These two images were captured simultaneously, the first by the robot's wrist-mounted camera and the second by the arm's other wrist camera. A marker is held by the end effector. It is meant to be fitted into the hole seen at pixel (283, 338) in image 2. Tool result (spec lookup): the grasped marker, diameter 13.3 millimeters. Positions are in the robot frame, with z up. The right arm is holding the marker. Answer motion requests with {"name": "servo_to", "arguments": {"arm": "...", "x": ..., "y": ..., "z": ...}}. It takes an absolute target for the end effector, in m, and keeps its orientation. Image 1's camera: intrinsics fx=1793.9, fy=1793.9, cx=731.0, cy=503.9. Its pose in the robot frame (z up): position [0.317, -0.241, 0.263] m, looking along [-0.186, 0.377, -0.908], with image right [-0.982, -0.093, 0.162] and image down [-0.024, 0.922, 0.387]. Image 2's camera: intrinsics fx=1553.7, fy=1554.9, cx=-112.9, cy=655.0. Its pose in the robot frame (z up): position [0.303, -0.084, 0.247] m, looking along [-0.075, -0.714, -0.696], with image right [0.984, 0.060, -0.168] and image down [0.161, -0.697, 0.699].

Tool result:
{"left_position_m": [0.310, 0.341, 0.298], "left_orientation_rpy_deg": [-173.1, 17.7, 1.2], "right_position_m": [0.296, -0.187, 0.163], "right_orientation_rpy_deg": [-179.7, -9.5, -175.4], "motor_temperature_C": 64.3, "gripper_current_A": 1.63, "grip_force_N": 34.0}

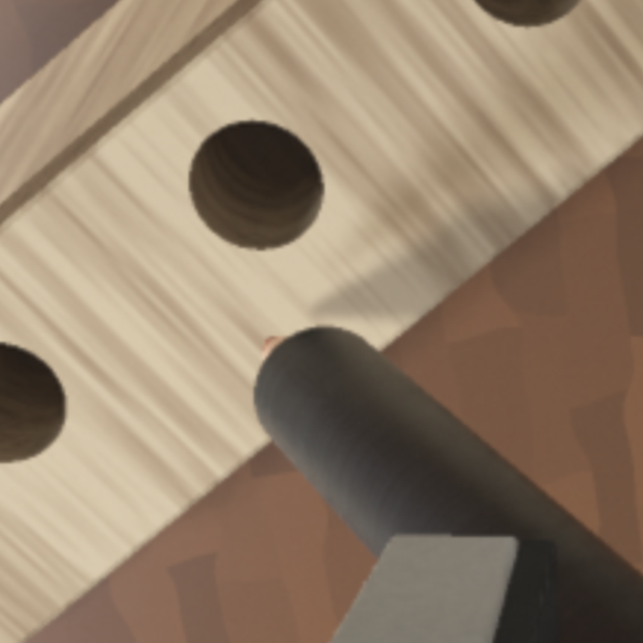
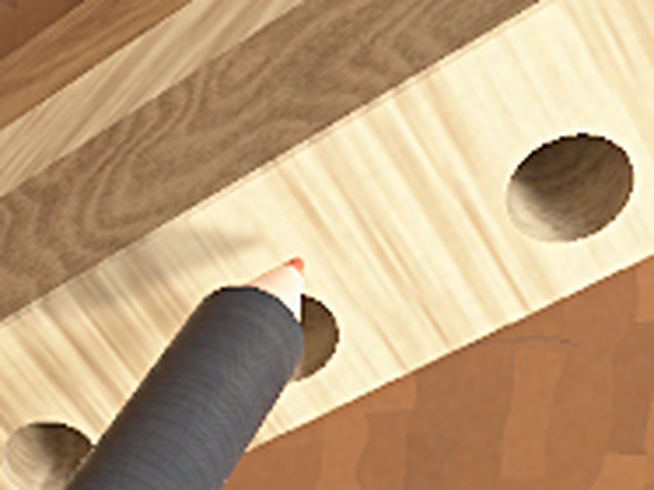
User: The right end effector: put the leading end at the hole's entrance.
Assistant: {"name": "servo_to", "arguments": {"arm": "right", "x": 0.298, "y": -0.202, "z": 0.156}}
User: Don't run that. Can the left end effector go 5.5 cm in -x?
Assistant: {"name": "servo_to", "arguments": {"arm": "left", "x": 0.255, "y": 0.341, "z": 0.298}}
